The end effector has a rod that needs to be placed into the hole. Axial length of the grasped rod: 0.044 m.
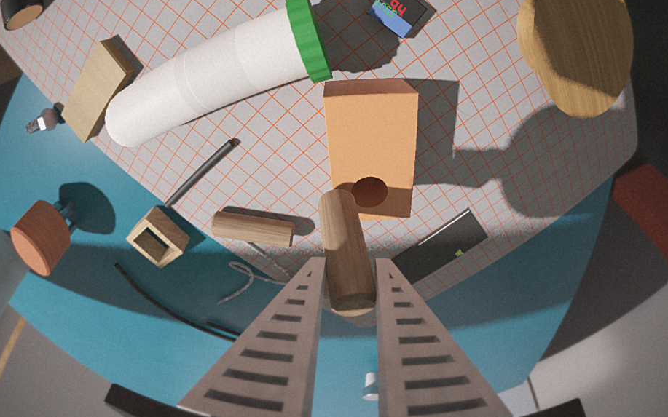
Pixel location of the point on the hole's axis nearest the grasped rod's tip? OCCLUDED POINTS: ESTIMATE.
(370, 196)
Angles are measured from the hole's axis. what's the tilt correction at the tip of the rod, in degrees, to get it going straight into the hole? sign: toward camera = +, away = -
-9°
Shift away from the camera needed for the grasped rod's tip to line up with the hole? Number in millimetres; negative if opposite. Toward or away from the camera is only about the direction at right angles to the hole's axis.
-0.3
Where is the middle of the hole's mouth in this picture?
(369, 192)
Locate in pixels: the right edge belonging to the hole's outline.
(387, 190)
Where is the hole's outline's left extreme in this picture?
(350, 194)
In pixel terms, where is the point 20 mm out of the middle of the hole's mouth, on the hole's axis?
(375, 226)
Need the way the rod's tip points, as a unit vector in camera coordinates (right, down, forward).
[-0.13, -0.71, 0.69]
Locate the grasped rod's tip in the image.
(336, 200)
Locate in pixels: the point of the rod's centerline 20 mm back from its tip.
(343, 241)
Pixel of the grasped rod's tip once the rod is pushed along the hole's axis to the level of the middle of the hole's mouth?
(335, 196)
